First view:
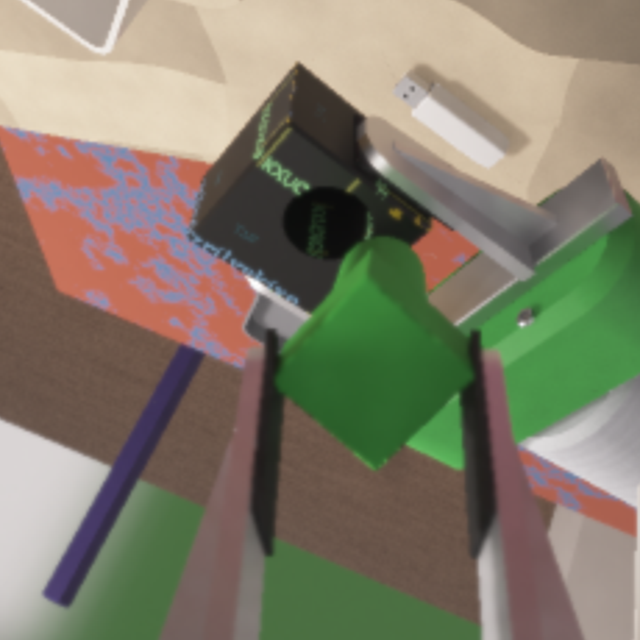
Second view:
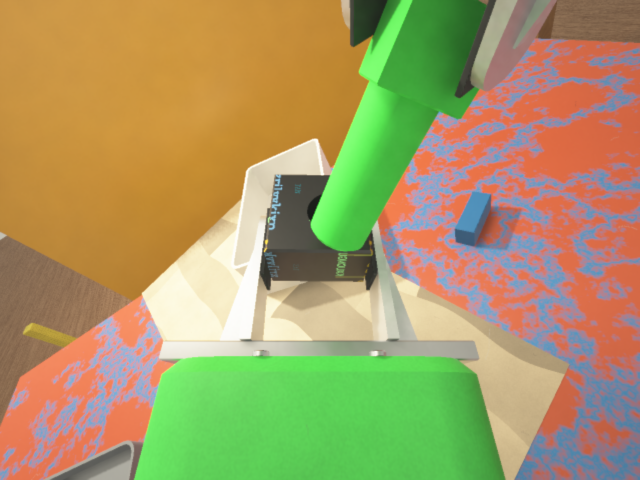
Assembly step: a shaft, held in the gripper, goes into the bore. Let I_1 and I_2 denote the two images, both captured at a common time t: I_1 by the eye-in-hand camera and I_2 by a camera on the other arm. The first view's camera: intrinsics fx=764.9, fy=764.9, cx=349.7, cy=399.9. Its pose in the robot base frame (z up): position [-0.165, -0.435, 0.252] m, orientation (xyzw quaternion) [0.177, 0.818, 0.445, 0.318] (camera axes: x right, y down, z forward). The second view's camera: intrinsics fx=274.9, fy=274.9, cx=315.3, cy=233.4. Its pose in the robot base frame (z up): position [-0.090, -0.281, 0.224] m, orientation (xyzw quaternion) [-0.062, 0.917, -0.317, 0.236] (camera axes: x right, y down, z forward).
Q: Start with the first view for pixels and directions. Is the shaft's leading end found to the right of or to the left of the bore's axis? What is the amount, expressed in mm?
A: right, 13 mm
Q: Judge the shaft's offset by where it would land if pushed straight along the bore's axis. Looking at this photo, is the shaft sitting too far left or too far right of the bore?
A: It's sitting too far right.
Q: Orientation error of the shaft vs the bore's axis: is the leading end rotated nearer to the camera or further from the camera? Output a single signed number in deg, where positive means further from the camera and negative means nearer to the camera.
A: 28
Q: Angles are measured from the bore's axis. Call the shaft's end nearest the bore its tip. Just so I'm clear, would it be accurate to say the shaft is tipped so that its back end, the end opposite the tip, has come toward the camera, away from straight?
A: Yes
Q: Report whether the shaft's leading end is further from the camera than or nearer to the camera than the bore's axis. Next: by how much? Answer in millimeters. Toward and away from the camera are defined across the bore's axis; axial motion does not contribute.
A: further, 10 mm
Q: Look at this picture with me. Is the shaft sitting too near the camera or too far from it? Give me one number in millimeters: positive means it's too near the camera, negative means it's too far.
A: -10 mm
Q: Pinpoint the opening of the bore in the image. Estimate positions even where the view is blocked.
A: (327, 224)
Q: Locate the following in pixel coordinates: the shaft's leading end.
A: (382, 277)
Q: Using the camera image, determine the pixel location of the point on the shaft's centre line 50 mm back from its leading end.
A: (375, 342)
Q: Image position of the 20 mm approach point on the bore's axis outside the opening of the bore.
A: (322, 283)
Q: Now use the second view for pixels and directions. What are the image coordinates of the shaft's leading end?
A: (335, 236)
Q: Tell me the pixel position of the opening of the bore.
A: (332, 211)
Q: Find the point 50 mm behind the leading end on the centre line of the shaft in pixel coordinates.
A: (408, 87)
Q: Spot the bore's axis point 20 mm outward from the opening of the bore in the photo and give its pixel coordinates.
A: (334, 174)
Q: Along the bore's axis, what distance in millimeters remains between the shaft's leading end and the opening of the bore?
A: 6 mm
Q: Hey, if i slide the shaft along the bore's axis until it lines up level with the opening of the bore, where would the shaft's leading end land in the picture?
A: (334, 245)
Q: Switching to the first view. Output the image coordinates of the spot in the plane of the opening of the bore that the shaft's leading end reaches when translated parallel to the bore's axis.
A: (382, 261)
